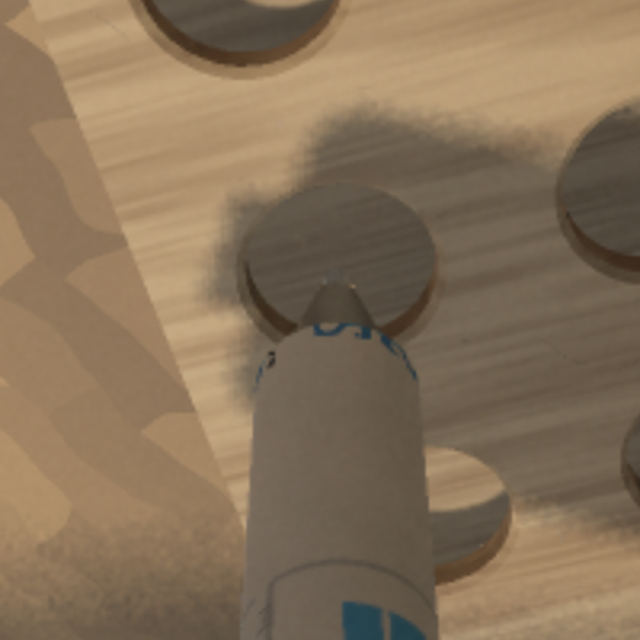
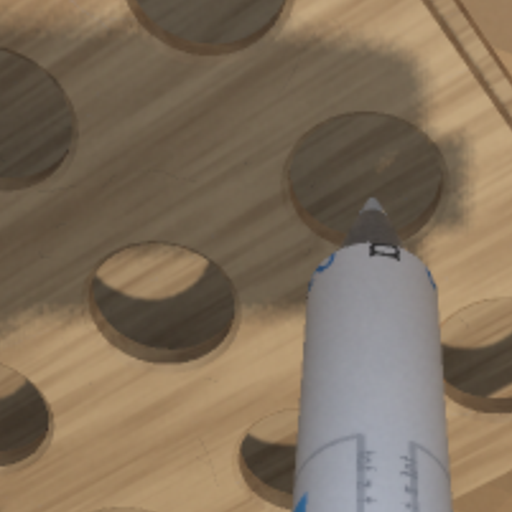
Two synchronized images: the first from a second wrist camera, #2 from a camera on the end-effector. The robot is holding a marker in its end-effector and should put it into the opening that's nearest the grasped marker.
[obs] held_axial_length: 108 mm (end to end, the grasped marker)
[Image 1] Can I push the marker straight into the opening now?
Yes. It's lined up and straight, so slide it straight in.
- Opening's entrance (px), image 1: (341, 274)
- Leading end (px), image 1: (336, 274)
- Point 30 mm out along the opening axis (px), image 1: (342, 410)
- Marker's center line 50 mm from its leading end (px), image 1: (338, 526)
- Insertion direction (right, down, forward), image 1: [-0.01, -0.56, 0.83]
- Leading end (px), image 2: (372, 202)
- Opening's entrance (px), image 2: (365, 188)
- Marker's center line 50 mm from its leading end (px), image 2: (372, 405)
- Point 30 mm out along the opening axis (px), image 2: (364, 295)
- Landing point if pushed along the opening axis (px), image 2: (372, 194)
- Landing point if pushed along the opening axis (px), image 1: (336, 264)
